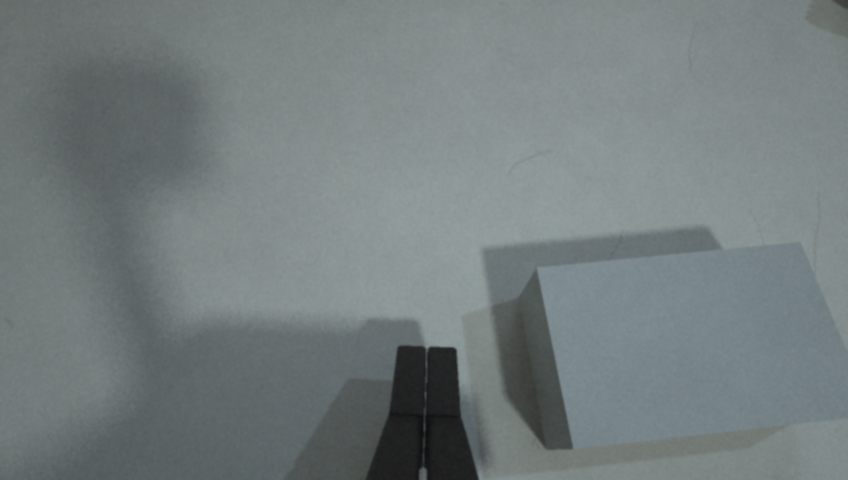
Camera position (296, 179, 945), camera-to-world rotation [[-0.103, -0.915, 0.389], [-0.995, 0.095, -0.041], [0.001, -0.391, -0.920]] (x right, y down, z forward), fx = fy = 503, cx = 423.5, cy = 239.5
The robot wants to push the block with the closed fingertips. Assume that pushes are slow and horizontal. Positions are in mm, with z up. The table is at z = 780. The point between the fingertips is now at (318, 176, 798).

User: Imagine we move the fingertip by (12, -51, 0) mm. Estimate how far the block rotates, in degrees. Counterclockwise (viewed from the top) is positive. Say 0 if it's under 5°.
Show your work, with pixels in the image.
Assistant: The push goes from (426, 371) to (590, 313).
In the image, it goes mostly right.
The center of mass is at (670, 347). Projected to the push's height, it's at (676, 345).
The push's line passes above the center of mass.
Pushing right, above the center of mass, turns it clockwise.
Answer: -7

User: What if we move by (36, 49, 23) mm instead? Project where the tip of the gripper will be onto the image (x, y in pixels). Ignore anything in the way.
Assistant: (229, 240)
